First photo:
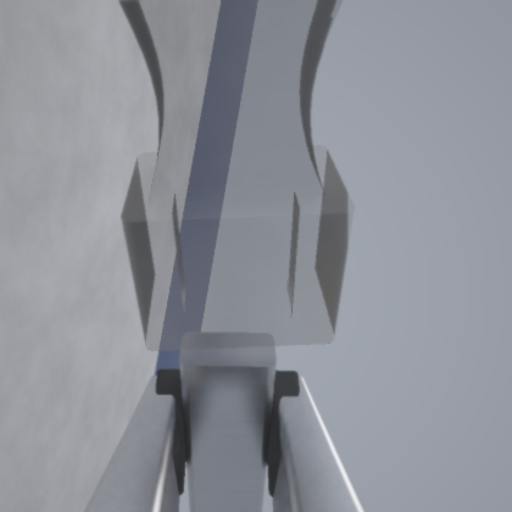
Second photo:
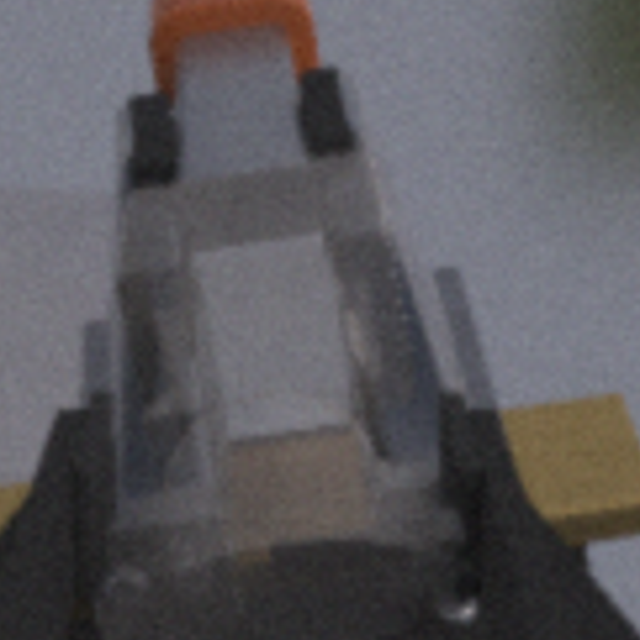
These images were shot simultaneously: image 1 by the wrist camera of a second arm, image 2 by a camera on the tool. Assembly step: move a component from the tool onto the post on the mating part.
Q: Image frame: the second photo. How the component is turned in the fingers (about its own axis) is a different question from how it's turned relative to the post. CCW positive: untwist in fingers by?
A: -10°
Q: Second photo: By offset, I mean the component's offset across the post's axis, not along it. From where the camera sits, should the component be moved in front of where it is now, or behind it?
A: in front
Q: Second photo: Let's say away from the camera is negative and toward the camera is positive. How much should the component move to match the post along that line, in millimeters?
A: +1.1 mm
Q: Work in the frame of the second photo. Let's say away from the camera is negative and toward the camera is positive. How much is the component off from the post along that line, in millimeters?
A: -1.1 mm
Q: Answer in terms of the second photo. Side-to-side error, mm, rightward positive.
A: 1.4 mm
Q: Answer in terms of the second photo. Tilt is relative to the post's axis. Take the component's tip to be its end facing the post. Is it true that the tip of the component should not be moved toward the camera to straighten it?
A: Yes
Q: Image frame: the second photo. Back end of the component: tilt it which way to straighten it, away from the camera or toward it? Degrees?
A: Toward the camera, 4°
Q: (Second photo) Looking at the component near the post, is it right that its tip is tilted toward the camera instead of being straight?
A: Yes
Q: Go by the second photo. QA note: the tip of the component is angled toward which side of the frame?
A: Right
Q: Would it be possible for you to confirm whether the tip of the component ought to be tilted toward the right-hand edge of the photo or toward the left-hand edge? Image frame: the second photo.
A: It ought to be tilted toward the left-hand edge.
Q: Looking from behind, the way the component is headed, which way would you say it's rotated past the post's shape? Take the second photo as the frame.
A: Counterclockwise.
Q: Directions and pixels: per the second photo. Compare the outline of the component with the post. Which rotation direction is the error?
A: Counterclockwise
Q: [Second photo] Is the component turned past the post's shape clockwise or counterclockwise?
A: counterclockwise
